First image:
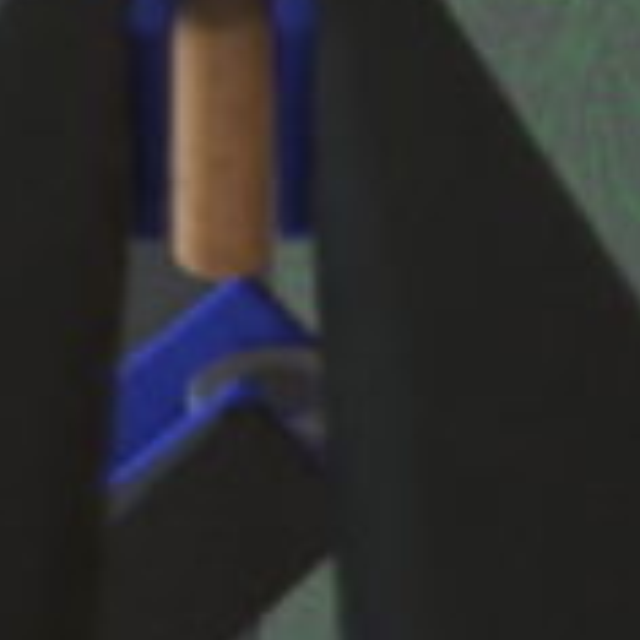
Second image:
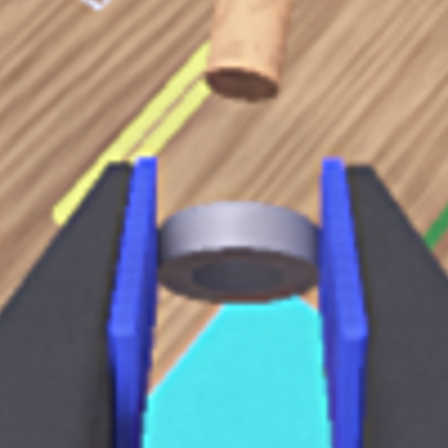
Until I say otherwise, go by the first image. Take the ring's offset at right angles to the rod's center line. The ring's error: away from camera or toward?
Toward the camera.
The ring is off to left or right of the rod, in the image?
Right
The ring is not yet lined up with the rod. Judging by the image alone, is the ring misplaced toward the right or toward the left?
Toward the right
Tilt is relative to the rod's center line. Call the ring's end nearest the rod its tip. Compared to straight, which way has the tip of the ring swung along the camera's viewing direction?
Away from the camera
